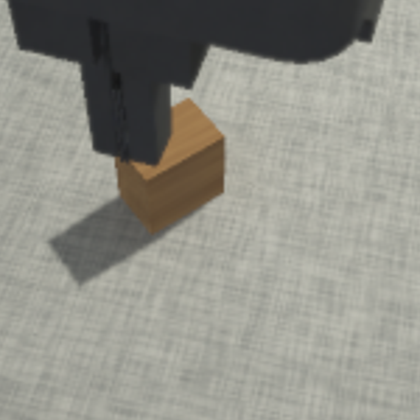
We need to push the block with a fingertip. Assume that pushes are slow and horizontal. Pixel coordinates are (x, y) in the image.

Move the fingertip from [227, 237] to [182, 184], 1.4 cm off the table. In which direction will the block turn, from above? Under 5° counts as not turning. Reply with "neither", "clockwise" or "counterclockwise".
neither
